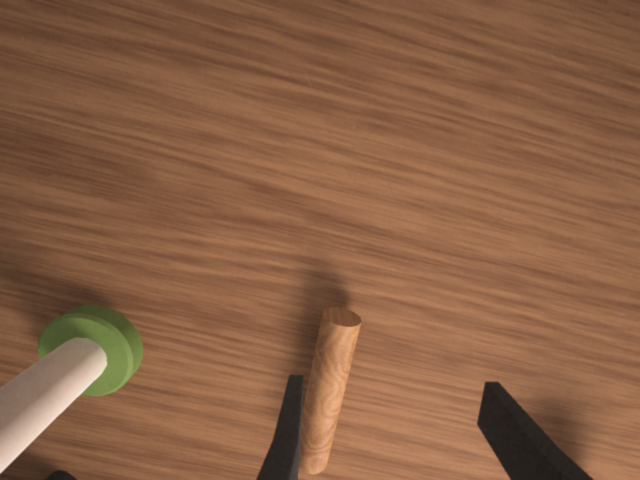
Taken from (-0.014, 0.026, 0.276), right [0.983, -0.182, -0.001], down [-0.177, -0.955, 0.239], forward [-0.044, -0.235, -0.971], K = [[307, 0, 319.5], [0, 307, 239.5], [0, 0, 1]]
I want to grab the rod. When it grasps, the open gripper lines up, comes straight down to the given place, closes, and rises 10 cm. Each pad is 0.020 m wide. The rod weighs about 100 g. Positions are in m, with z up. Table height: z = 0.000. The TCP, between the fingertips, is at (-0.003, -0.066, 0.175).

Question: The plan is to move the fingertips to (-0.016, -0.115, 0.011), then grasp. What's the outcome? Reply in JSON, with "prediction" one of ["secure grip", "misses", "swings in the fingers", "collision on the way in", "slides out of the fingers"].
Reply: {"prediction": "secure grip"}

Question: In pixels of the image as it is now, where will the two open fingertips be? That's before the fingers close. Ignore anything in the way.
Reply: (309, 314) and (382, 316)

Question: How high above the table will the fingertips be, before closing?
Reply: 0.011 m

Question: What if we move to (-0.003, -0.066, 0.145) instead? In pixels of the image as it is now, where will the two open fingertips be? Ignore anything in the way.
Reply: (306, 351) and (448, 356)
